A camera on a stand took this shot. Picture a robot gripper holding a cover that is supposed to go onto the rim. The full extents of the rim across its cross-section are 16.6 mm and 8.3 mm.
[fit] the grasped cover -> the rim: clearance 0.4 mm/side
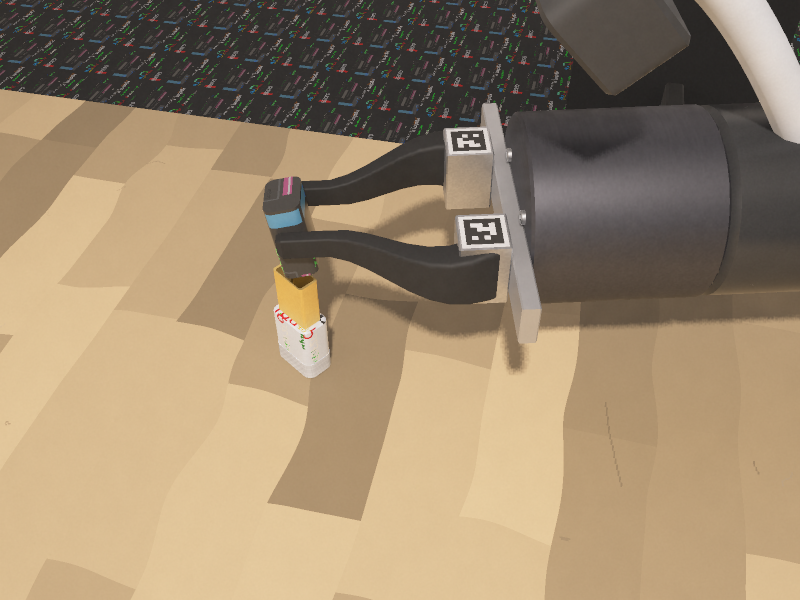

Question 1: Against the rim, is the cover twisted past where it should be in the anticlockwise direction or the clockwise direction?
clockwise

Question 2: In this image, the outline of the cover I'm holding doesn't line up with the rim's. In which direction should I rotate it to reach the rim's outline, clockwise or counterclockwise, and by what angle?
Counterclockwise, 40°.

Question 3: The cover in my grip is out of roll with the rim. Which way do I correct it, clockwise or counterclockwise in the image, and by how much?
Counterclockwise, by 40°.

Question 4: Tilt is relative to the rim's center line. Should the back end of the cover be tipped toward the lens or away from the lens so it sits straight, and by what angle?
Toward the lens, 6°

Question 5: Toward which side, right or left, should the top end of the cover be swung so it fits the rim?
right

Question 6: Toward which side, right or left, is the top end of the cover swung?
left

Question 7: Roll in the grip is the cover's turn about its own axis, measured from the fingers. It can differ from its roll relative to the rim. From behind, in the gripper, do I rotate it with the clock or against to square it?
with

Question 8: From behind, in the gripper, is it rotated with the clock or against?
against

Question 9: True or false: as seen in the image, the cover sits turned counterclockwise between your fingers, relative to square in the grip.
True

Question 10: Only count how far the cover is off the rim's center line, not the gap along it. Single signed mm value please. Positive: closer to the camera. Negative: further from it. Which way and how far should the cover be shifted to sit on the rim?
1

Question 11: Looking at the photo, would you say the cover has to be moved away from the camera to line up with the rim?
No

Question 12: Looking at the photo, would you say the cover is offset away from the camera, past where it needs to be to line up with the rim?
Yes

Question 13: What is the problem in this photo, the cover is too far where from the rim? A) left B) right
B
